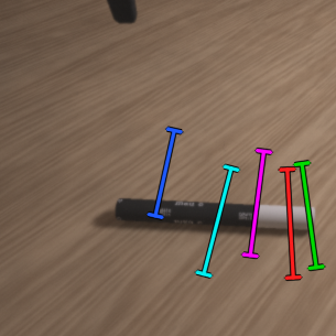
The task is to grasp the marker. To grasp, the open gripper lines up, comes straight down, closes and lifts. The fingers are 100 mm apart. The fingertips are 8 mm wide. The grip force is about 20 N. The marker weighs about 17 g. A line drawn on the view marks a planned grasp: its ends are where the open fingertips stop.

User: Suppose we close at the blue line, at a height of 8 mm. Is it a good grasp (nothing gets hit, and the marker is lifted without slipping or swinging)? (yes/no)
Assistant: no
